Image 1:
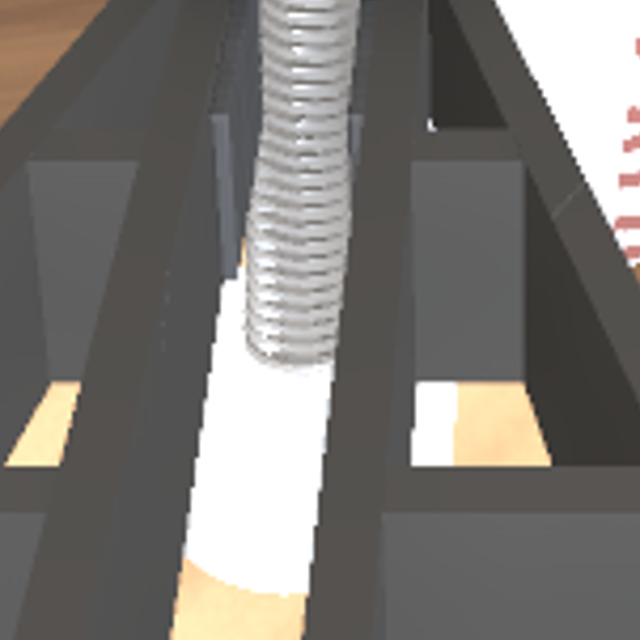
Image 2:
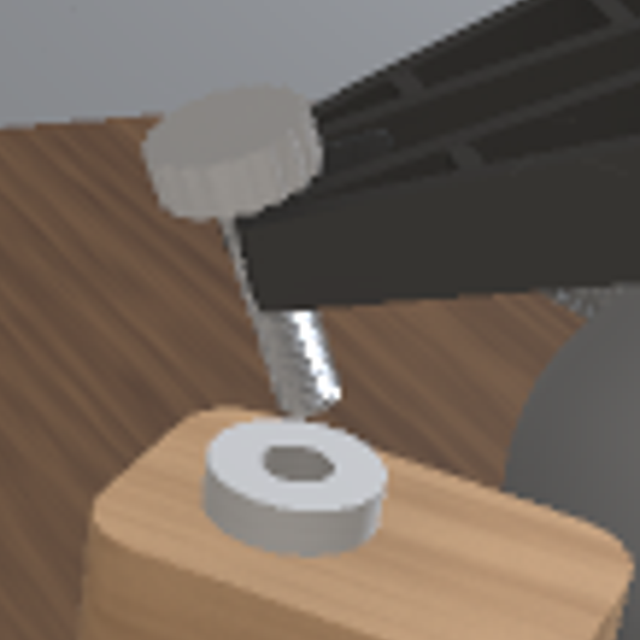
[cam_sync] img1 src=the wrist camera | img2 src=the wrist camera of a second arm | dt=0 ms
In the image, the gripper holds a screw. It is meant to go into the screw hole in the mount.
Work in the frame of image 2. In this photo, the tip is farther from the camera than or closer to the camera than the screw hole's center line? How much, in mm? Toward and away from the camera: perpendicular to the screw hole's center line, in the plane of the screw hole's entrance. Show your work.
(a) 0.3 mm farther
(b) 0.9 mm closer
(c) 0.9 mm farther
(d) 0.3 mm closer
Image 2: tip at [310, 398], screw hole at [297, 463]
Image 1: tip at [301, 339], screw hole at [295, 396]
Let g be the gap along the axis, d the offset away from image 2's camera, and s the offset to the right in image 2
s ≈ 0.5 mm
In image 2 it looks 8.0 mm out along the axis: 0.87 g + 0.49 d = 8.0
In image 1 it looks 0.6 mm across the axis (right is positive): 0.89 d - 0.45 s = 0.6
Solving: g = 8.7 mm, d = 0.9 mm
Answer: c

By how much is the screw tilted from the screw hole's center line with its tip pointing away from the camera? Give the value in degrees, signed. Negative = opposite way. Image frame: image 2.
7

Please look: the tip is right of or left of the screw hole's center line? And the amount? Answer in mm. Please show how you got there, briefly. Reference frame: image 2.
Tip at [310, 398], screw hole at [297, 463]
Gap along the axis ≈ 8.7 mm
Pushed straight in, it lands at [301, 460]
Its miss has a component of 3.8 px right
Scale that way ≈ 8.24 px/mm
Offset = 3.8 / 8.24 = 0.5 mm
Answer: right, 0.5 mm

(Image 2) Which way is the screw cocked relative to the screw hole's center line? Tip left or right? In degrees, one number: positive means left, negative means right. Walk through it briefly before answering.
Tip at [310, 398]
30 mm back along its center line: [243, 184]
If it were straight, that would be at [345, 168]
The difference has a component of 98.1 px left
At about 8.89 px/mm, that's 98.1 / 8.89 = 11.0 mm
Its rear end leans asin(11.0 / 30) = 22° that way, so its tip points right
Answer: -22
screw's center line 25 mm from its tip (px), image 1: [314, 7]
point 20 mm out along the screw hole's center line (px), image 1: [289, 234]
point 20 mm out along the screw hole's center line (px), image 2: [319, 316]
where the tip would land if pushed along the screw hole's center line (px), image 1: [303, 406]

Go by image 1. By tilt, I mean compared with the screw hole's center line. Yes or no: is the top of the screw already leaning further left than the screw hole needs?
no

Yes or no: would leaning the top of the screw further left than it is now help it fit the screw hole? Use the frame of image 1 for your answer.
yes
